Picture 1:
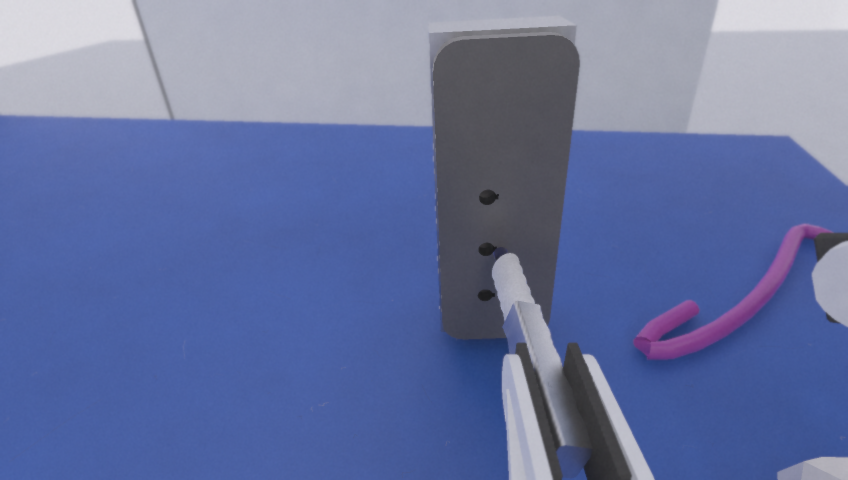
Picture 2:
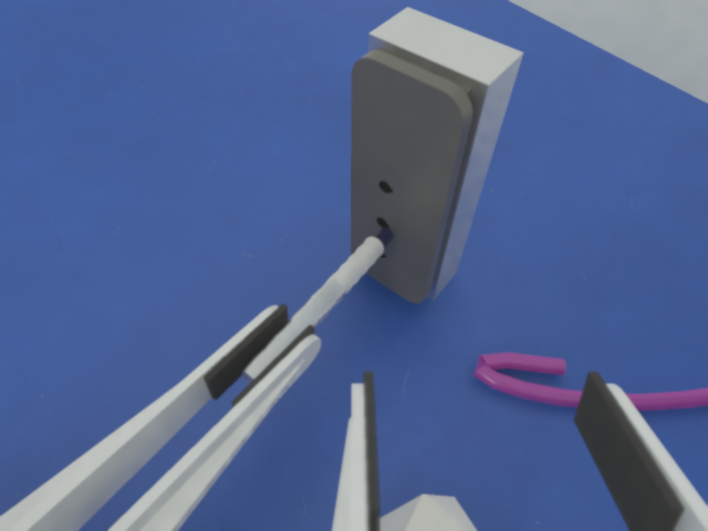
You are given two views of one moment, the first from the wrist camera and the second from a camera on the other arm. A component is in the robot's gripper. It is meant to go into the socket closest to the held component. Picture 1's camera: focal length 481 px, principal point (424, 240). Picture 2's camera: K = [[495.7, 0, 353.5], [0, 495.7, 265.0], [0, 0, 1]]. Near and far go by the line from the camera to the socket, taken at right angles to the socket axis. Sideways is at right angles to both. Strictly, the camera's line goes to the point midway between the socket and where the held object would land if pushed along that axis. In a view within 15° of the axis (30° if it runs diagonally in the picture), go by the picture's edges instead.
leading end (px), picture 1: (500, 252)
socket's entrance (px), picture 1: (486, 249)
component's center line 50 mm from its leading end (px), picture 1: (539, 372)
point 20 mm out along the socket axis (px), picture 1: (494, 287)
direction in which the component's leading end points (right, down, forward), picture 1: [-0.04, -0.52, 0.85]
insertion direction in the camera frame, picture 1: [0.00, -0.53, 0.85]
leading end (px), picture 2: (387, 231)
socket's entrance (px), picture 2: (382, 222)
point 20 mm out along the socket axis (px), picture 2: (348, 256)
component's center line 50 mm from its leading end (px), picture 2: (299, 328)
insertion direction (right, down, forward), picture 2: [0.62, -0.63, 0.46]
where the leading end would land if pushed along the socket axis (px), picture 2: (391, 228)
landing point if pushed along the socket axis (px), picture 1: (499, 249)
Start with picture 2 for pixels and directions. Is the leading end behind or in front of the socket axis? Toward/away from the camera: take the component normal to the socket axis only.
in front
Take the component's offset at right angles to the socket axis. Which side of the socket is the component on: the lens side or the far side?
the lens side
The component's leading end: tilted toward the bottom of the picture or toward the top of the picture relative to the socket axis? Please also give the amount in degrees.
up, 2 degrees
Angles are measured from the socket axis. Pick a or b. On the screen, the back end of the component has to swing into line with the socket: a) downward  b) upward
b
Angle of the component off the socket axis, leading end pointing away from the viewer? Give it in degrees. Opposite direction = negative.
+1
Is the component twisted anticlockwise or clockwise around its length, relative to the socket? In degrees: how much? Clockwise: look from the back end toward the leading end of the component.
clockwise, 18 degrees
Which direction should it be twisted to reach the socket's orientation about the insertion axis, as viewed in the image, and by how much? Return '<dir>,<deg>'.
counterclockwise,18
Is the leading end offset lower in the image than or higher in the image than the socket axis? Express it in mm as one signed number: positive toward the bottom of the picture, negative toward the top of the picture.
+3.9
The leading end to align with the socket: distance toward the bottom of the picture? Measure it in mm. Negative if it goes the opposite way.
-3.9
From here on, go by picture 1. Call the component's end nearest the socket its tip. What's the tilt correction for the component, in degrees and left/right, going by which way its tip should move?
2° right
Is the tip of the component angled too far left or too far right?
Too far left
